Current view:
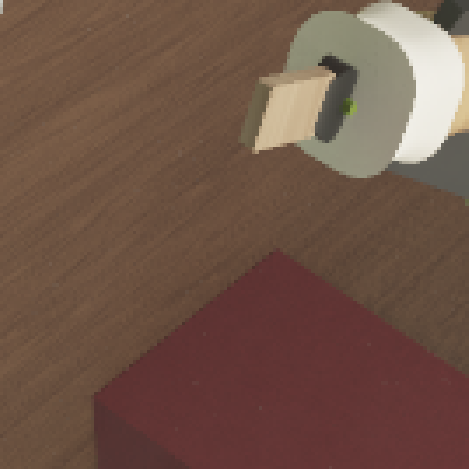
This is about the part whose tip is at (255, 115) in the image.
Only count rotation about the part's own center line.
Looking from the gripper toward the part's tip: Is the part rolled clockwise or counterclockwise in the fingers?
clockwise
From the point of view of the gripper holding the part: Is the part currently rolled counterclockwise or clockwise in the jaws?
clockwise
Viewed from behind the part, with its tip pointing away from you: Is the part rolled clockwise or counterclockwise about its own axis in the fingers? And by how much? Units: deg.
clockwise, 16.3°
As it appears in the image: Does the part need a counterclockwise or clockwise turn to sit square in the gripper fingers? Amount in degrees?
clockwise, 16.3°
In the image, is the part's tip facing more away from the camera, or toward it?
toward
